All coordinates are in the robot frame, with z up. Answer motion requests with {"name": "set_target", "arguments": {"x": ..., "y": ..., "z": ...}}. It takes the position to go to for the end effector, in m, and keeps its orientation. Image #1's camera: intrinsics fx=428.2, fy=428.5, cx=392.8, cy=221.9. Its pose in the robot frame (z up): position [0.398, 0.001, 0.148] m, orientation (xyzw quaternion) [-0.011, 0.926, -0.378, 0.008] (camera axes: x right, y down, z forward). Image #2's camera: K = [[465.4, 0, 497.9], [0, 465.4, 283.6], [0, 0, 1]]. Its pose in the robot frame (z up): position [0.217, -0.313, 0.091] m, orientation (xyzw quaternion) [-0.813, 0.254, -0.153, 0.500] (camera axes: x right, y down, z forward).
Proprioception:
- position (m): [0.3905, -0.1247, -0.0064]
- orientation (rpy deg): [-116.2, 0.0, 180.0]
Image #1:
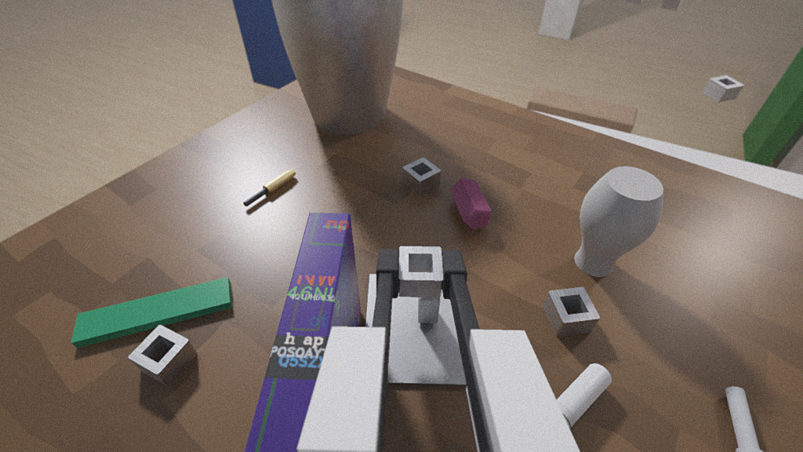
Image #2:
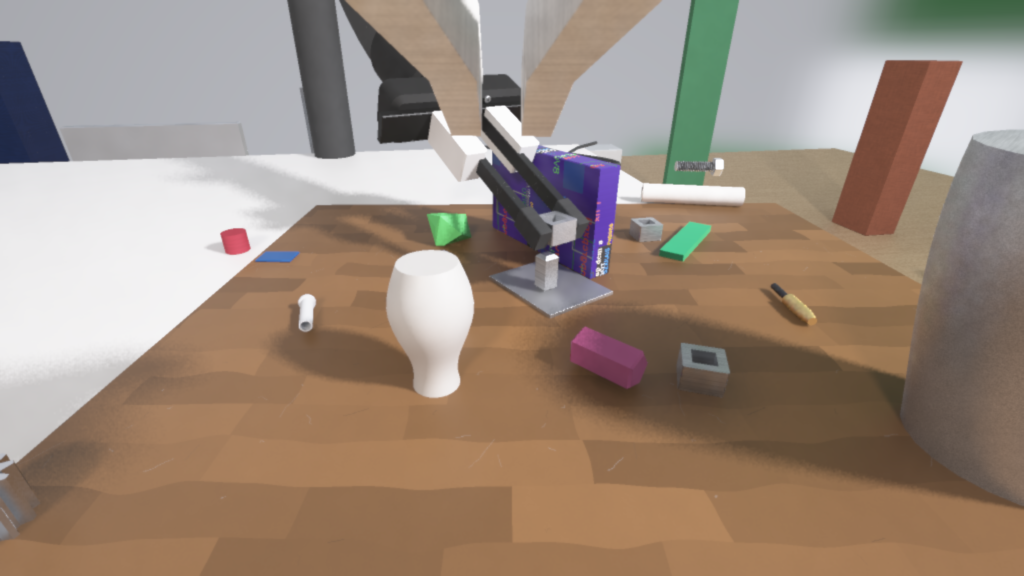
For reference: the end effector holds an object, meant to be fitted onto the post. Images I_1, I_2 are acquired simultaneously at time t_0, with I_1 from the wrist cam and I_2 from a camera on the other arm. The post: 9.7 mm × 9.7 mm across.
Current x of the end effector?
0.3905 m
